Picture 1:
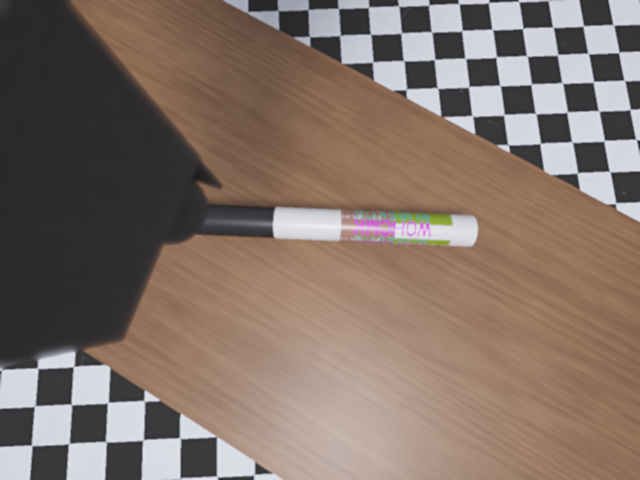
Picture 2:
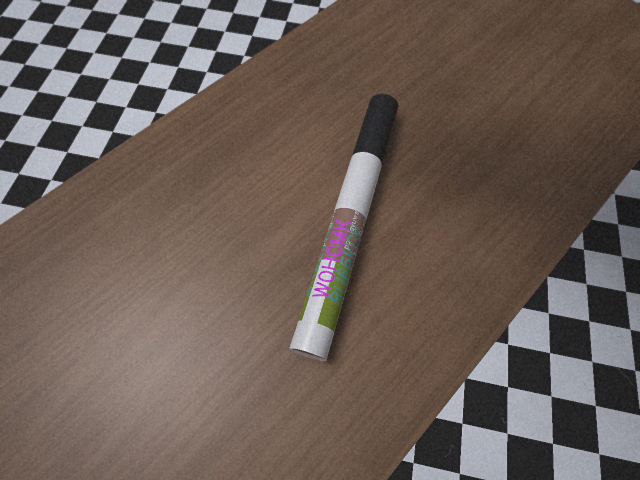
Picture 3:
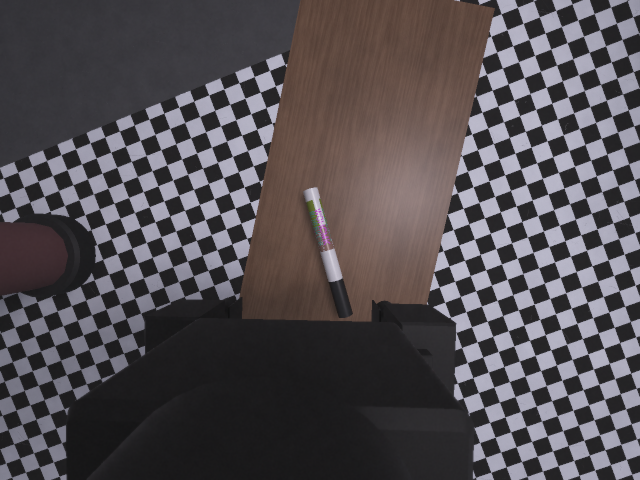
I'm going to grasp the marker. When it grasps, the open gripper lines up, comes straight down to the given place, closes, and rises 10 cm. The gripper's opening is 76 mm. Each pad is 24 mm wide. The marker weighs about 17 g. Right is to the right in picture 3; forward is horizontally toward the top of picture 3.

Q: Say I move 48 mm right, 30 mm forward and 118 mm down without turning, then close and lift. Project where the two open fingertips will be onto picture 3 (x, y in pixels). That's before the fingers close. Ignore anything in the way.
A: (324, 251) and (395, 252)

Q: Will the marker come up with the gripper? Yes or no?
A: No

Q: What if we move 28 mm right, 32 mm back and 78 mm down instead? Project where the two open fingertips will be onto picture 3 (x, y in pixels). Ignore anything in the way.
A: (302, 322) and (386, 324)

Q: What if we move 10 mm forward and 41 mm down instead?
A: (260, 284) and (361, 286)
